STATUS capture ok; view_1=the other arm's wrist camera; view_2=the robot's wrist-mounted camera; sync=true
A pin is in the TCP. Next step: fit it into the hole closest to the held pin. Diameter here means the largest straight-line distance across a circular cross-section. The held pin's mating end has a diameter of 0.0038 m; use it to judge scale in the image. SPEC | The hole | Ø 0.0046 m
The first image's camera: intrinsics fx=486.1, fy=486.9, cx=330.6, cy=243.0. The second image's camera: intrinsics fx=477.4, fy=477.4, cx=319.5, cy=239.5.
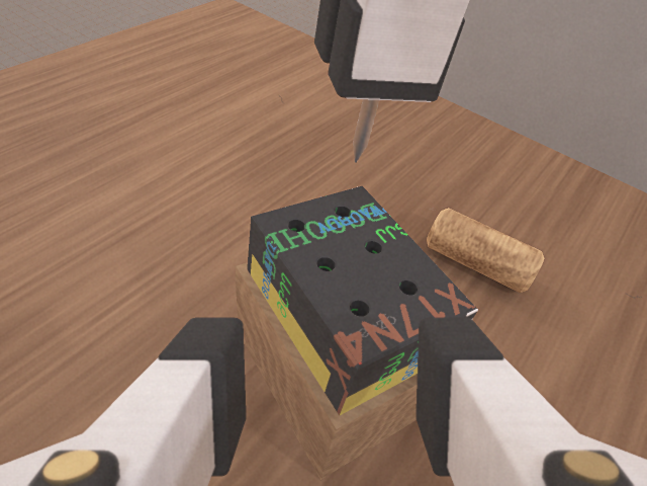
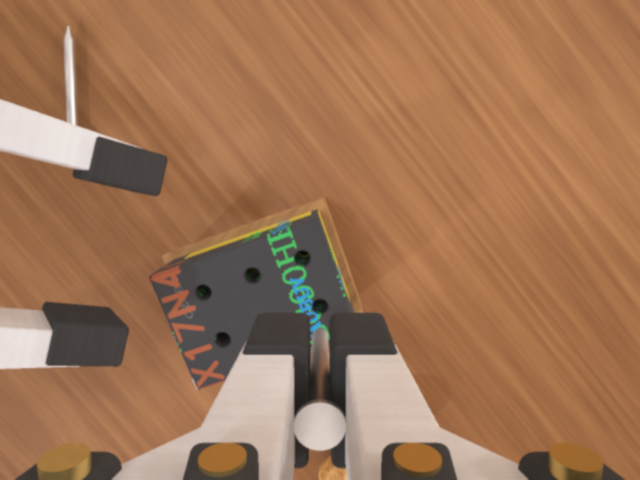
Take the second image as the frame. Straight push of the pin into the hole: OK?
Yes. It's lined up and straight, so slide it straight in.
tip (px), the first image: (355, 161)
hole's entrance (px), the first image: (343, 210)
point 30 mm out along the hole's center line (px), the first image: (366, 116)
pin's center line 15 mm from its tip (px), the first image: (368, 109)
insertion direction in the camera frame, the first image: [-0.17, 0.70, 0.70]
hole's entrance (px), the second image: (320, 306)
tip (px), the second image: (320, 327)
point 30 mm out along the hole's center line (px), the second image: (320, 348)
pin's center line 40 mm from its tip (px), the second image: (319, 412)
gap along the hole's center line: 17 mm
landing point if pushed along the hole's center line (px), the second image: (320, 307)
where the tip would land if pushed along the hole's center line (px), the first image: (343, 210)
